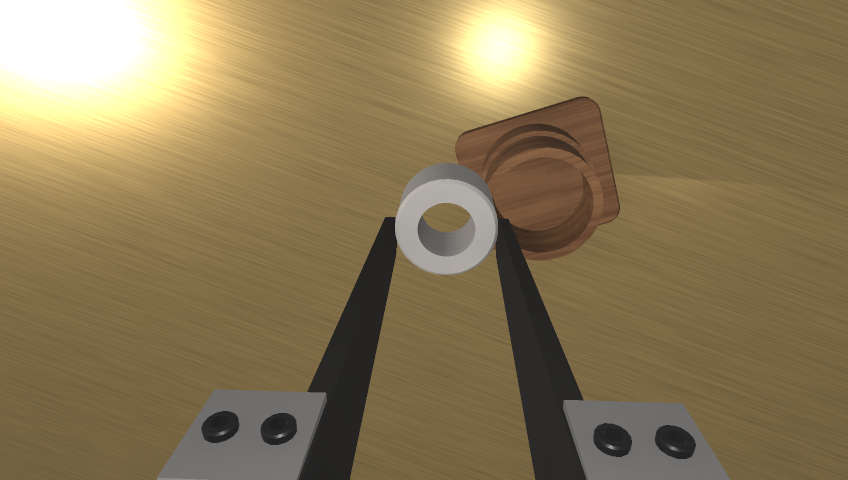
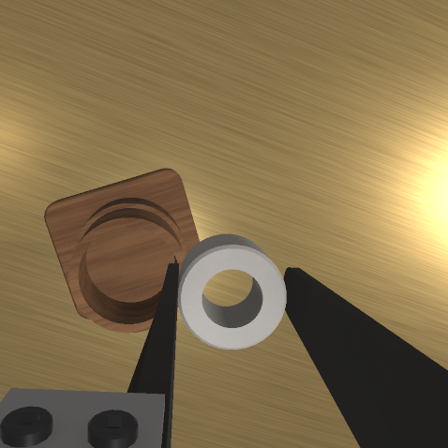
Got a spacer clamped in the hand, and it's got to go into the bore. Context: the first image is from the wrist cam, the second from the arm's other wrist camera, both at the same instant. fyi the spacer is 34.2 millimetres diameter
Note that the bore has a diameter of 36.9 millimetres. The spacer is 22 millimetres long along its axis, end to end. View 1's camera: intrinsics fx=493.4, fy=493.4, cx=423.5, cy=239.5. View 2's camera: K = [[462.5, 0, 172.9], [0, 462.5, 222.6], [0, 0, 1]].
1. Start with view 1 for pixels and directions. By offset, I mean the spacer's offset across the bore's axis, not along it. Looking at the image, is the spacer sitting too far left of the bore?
Yes
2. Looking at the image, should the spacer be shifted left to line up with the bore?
No
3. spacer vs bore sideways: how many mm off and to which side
34.8 mm, left
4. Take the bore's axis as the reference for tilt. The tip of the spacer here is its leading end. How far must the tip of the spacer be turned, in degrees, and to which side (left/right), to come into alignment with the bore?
5 degrees, right
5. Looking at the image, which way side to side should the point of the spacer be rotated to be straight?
Right
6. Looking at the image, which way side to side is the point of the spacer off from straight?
Left
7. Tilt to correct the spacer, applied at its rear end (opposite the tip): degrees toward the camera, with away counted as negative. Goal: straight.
2°
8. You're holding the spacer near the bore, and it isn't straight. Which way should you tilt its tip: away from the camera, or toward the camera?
away
